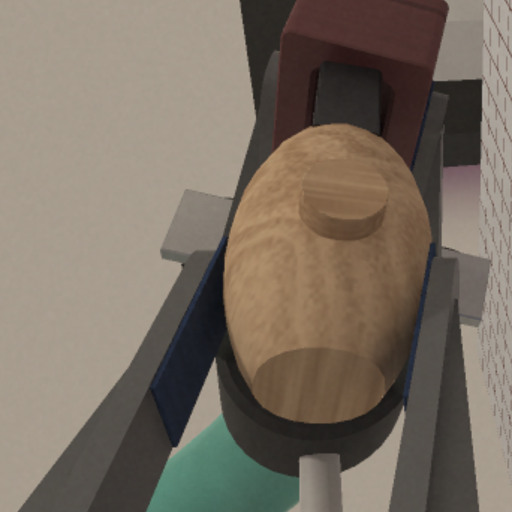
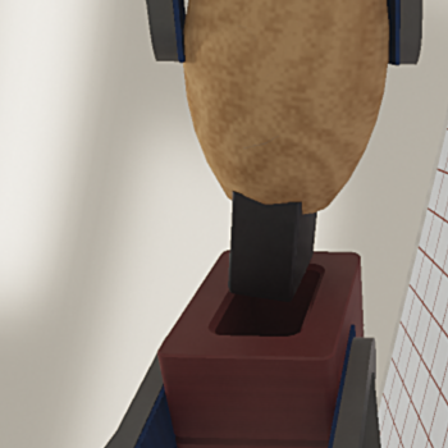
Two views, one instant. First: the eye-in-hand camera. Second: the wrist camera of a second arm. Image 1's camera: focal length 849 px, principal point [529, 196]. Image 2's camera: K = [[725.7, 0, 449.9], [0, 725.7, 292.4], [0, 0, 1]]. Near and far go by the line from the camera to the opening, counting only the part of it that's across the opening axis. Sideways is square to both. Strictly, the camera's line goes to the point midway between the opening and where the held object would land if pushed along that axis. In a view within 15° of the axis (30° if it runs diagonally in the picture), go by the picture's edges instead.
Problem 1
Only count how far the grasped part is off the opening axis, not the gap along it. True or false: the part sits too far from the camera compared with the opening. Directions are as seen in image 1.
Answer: False
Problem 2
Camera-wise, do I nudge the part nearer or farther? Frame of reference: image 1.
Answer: farther
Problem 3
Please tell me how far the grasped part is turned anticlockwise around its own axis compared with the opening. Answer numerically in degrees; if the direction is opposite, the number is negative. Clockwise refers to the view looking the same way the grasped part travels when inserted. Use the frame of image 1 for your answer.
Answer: 0
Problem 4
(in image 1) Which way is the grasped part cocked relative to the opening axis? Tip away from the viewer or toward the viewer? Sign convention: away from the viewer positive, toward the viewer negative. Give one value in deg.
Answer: 5
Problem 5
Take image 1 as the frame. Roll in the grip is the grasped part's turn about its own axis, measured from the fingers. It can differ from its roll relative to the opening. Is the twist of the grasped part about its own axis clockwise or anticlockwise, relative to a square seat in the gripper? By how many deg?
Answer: 15 degrees clockwise
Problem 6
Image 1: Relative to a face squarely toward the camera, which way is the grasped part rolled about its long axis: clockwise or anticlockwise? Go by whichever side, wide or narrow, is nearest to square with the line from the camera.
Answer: Clockwise
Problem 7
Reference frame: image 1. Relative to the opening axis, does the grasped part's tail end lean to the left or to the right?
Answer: Right
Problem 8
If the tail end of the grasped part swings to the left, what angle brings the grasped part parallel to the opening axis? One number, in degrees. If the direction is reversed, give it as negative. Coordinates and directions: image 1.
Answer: 8
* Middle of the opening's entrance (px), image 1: [346, 124]
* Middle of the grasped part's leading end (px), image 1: [345, 108]
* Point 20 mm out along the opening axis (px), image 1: [323, 195]
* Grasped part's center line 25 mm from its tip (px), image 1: [336, 197]
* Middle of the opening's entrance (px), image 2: [270, 296]
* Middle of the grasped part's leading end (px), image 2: [273, 273]
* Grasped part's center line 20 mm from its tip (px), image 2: [281, 173]
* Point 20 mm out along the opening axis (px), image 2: [259, 195]
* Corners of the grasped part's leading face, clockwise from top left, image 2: [258, 248], [312, 257], [290, 302], [228, 292]
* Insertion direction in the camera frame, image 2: [-0.02, 0.87, 0.48]
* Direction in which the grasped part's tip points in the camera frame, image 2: [-0.17, 0.89, 0.42]
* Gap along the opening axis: 2 mm
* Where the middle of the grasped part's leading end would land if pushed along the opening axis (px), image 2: [274, 281]
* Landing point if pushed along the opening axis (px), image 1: [346, 102]
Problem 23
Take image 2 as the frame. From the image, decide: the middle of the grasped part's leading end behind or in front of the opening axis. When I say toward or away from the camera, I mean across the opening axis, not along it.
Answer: Behind
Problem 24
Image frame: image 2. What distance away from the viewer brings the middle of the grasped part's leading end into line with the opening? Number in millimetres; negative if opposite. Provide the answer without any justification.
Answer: -6
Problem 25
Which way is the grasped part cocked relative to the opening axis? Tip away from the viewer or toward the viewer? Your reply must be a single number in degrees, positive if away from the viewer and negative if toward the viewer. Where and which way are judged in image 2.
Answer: -1
